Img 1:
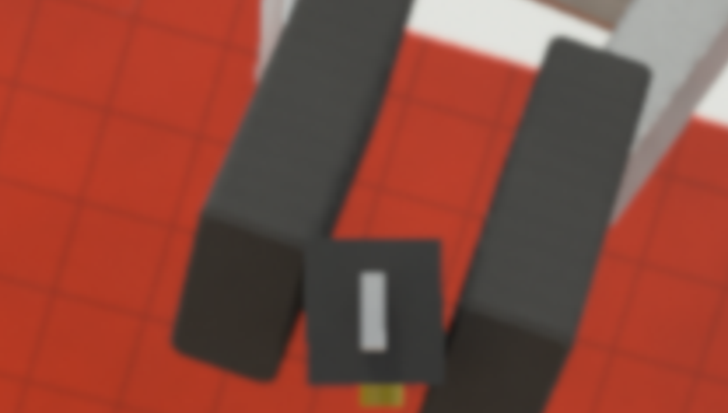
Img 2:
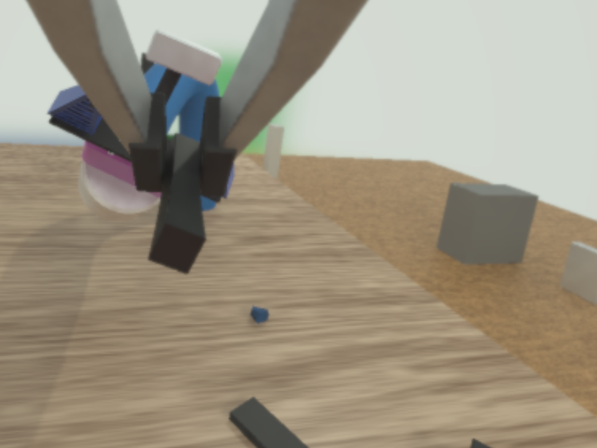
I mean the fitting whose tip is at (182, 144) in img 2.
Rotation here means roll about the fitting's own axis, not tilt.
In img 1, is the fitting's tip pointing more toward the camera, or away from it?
toward

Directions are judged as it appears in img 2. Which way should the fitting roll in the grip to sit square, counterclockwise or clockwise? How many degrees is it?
counterclockwise, 20°
